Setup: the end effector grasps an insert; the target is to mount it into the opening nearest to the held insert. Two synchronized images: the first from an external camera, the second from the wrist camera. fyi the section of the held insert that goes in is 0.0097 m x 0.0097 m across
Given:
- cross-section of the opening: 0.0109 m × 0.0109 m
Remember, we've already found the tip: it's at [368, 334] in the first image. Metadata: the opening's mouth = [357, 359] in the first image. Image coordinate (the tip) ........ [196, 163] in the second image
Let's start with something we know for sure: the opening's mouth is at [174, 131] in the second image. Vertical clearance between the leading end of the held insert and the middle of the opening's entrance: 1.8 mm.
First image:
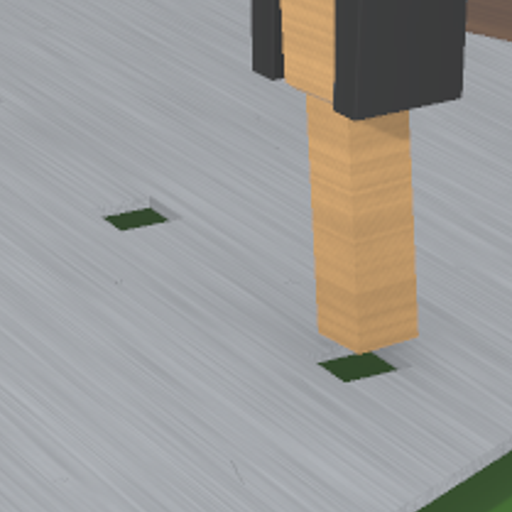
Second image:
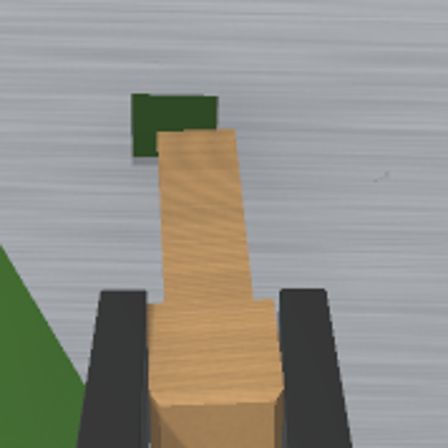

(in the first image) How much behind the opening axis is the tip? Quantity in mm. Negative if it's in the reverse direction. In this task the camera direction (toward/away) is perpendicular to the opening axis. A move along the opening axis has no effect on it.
4
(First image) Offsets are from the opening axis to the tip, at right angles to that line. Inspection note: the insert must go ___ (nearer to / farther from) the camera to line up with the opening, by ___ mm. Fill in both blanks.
Nearer to, 4 mm
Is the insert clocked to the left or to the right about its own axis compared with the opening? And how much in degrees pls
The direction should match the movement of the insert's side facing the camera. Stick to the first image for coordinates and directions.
Right, 2.2°
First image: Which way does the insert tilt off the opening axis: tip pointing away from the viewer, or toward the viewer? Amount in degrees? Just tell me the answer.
Toward, 1.1°
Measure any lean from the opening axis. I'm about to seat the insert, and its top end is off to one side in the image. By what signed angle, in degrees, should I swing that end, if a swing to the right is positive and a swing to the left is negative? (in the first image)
3.1°
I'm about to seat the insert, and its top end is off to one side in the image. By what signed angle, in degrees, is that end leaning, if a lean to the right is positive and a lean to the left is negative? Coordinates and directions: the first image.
-3.1°
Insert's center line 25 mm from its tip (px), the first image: [359, 160]
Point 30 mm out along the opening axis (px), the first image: [359, 150]
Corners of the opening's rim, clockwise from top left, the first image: [301, 353], [369, 337], [414, 366], [345, 382]
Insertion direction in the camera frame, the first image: [0.02, 0.96, 0.28]
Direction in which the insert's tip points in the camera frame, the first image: [0.07, 0.96, 0.25]
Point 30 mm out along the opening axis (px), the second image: [170, 287]
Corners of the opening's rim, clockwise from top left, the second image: [131, 93], [218, 95], [215, 167], [131, 165]
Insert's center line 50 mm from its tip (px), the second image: [217, 439]
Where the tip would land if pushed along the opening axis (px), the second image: [196, 154]
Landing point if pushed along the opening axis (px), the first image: [367, 346]
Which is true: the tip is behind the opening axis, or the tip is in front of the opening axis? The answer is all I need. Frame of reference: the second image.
Behind
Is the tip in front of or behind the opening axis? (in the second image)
Behind
